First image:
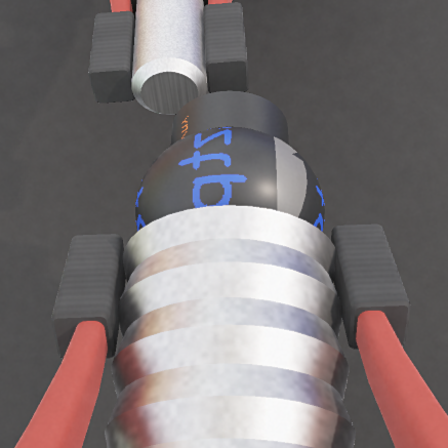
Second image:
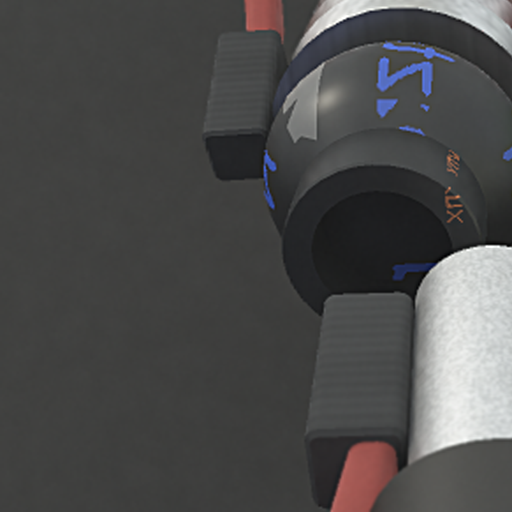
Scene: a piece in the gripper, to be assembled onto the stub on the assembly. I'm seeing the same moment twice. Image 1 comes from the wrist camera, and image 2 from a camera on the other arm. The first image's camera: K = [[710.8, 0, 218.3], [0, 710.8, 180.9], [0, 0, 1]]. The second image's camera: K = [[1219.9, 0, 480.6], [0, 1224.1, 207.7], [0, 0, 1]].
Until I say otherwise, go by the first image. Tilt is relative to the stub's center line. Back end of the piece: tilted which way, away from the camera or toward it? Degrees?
Away from the camera, 5°

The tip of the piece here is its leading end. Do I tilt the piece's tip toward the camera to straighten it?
No.

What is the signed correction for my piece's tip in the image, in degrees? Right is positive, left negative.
-3°

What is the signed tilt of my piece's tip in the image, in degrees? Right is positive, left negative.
3°

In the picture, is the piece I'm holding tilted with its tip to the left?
No

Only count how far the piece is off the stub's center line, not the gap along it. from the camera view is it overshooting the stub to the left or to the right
to the right

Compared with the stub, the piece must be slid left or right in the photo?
Left

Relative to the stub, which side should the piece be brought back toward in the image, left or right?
Left
